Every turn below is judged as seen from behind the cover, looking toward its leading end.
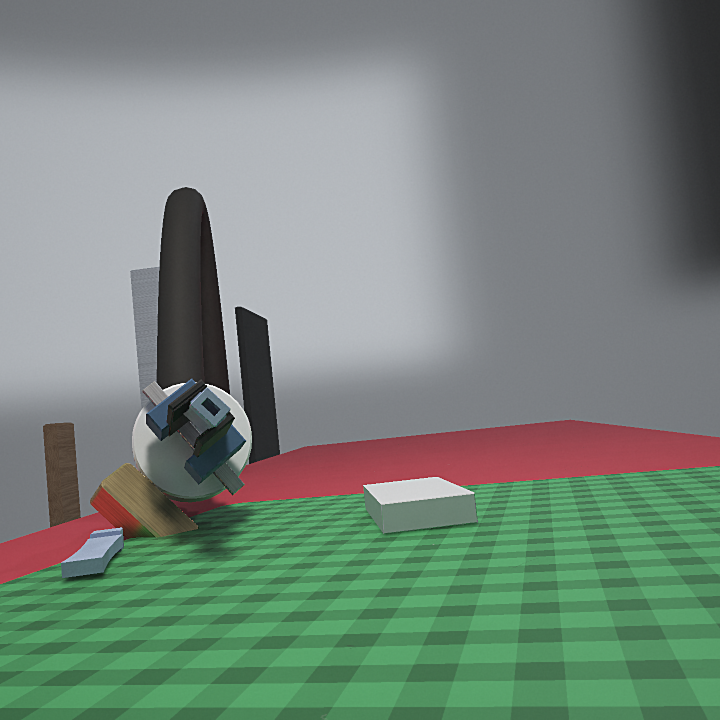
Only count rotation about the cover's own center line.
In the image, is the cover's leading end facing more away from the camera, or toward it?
Toward
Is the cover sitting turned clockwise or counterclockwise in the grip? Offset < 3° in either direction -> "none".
Clockwise
